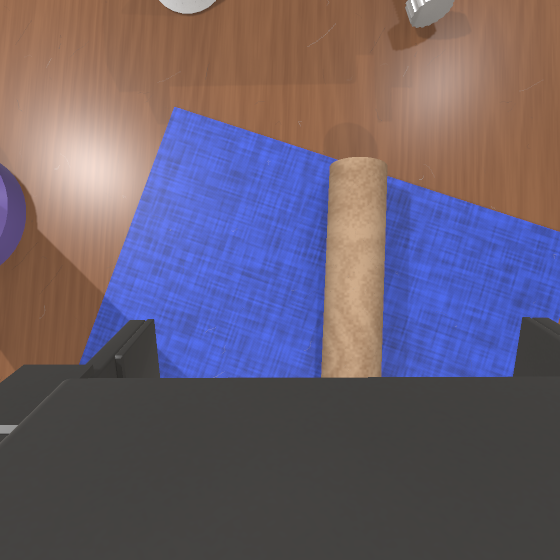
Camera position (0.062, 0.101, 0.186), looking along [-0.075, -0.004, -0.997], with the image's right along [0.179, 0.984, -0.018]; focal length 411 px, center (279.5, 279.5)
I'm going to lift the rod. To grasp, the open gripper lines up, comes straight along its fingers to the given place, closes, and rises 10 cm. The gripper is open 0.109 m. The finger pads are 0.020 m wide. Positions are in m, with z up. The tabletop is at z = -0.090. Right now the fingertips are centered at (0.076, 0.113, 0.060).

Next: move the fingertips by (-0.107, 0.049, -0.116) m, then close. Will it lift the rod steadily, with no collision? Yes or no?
No

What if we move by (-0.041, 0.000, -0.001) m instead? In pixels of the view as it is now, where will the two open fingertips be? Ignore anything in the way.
(136, 220) and (485, 217)

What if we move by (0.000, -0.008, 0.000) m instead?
(130, 354) and (489, 352)
